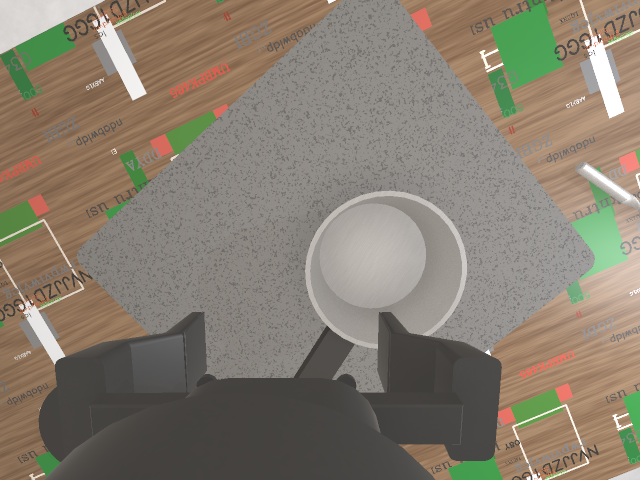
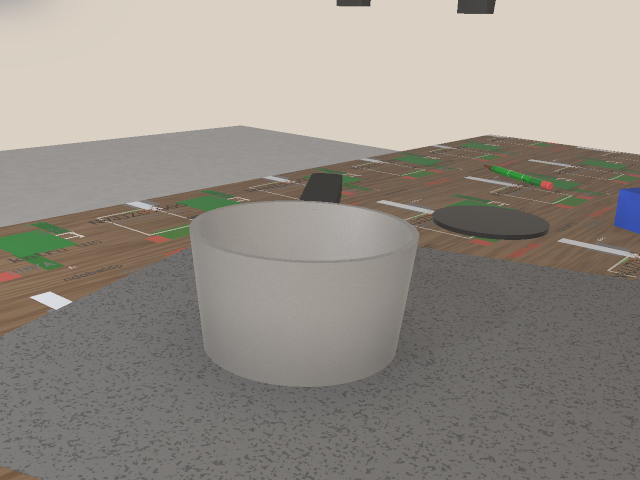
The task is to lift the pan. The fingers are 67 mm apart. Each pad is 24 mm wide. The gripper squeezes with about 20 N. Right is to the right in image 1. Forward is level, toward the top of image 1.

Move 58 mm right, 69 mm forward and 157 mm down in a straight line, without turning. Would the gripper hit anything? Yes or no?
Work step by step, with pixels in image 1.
Path of the gripper's tip: (291, 341) to (376, 178)
Height above the table: 168 mm to 10 mm
After 123 mm, a finger hits the pan at (410, 200).
Answer: Yes
